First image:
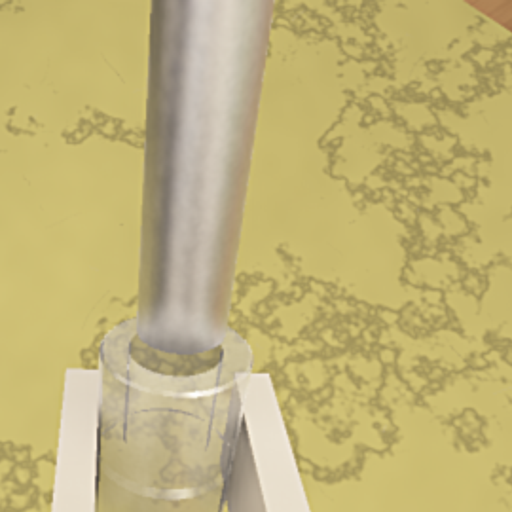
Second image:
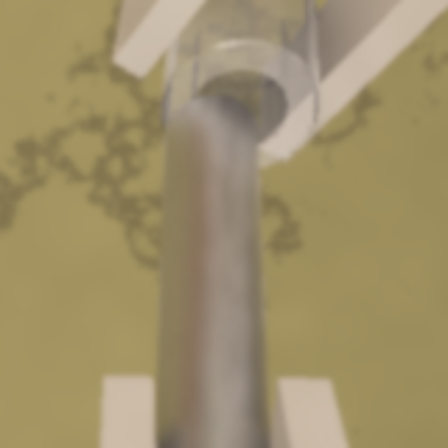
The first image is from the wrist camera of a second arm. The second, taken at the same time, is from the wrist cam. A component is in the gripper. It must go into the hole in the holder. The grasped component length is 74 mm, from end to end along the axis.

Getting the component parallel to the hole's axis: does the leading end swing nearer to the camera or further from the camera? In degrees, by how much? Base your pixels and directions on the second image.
Nearer, 1°
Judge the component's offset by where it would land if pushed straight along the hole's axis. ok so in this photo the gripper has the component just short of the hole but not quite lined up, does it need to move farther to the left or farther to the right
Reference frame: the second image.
farther to the right
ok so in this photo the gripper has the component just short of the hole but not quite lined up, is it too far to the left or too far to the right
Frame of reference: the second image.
too far to the left
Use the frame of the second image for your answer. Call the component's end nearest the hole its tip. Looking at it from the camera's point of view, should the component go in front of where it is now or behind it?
front
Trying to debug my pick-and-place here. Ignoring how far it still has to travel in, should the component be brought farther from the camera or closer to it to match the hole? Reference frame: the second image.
Closer
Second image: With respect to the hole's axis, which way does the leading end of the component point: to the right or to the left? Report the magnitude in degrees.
Left, 2°
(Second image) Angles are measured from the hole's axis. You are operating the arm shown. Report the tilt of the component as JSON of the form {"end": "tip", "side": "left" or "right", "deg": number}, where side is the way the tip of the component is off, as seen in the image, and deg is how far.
{"end": "tip", "side": "left", "deg": 2}
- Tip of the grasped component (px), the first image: (181, 328)
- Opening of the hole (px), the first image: (175, 349)
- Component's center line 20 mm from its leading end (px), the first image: (195, 176)
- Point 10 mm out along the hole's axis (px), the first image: (183, 276)
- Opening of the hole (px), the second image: (238, 111)
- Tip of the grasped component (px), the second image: (210, 134)
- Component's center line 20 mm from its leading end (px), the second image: (210, 242)
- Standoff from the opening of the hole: 0.4 mm
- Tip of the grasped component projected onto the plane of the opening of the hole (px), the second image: (210, 132)
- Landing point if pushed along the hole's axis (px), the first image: (180, 331)
